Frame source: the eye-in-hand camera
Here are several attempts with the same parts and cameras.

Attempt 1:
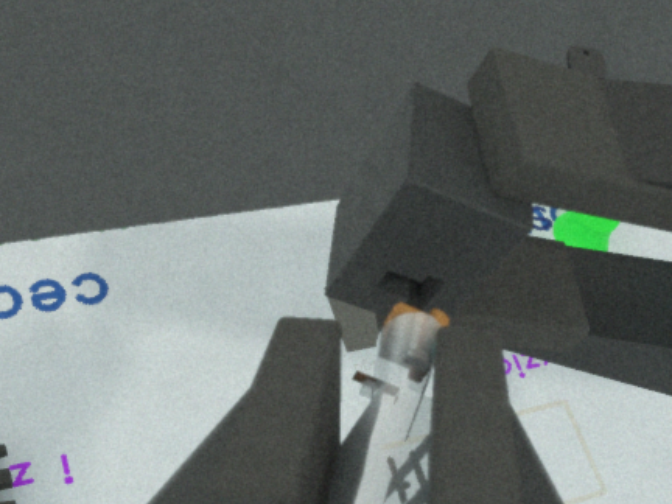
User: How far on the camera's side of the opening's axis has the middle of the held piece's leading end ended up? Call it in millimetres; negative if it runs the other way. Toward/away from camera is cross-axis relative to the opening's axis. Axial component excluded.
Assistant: +3.5
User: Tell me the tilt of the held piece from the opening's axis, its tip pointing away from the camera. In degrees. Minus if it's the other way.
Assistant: +7.0
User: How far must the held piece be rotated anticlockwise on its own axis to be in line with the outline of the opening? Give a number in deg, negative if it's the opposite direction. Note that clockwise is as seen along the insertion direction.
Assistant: -4.1
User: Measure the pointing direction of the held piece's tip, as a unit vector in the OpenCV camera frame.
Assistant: [0.16, -0.76, 0.63]

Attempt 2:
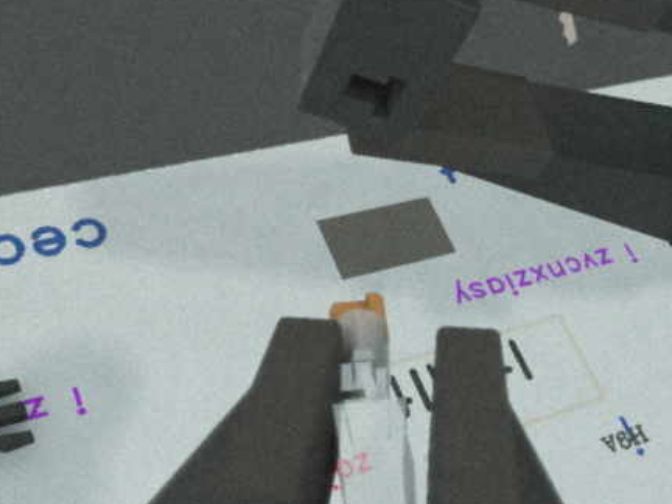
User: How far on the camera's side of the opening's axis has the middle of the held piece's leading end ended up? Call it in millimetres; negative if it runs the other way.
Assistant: -3.5
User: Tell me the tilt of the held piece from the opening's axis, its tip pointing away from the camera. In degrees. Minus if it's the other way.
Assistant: -0.8
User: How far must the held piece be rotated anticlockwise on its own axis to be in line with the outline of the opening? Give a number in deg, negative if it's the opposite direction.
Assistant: -22.5
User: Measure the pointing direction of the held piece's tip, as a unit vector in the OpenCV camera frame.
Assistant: [-0.13, -0.85, 0.50]

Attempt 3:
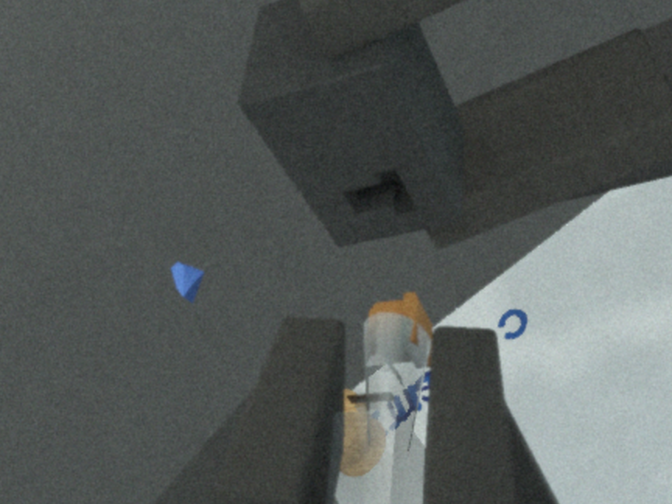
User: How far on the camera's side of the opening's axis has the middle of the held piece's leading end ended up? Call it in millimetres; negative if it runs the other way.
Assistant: -9.0
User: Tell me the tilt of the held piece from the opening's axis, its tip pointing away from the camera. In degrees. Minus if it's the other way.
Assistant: -3.5
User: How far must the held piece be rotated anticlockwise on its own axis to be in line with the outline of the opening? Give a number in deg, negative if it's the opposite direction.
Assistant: +4.5
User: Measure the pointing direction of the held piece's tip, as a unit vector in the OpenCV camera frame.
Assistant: [0.06, -0.89, 0.46]

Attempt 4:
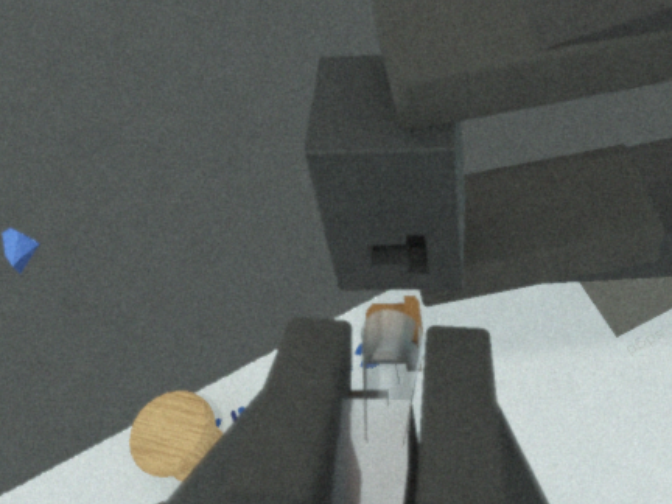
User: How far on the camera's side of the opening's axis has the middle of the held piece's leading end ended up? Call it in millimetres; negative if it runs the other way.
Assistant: -0.3
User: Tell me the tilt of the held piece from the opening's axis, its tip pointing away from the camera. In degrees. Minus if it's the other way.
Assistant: 0.0
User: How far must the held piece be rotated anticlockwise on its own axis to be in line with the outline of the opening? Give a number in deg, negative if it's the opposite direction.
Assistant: 0.0
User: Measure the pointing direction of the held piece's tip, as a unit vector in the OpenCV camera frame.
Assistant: [0.05, -0.84, 0.54]

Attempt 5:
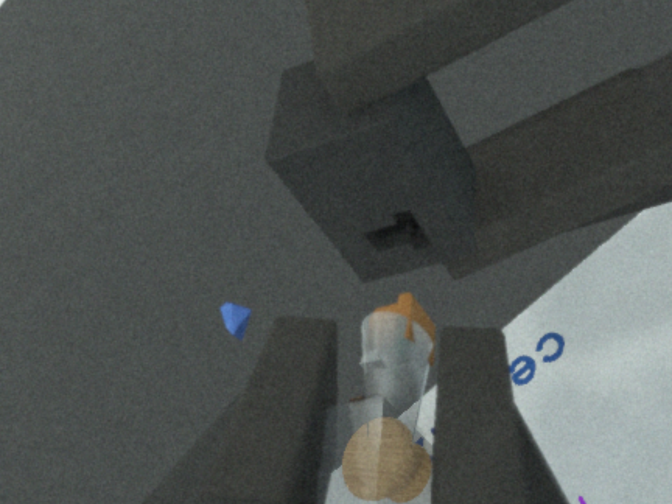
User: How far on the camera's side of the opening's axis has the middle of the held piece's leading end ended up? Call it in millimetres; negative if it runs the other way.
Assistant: +0.6
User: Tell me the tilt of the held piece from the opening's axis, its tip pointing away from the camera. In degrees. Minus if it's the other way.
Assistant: 0.0
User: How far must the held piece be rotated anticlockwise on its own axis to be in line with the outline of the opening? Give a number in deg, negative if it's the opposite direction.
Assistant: -1.2
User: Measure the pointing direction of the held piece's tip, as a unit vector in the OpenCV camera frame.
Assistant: [0.05, -0.84, 0.54]
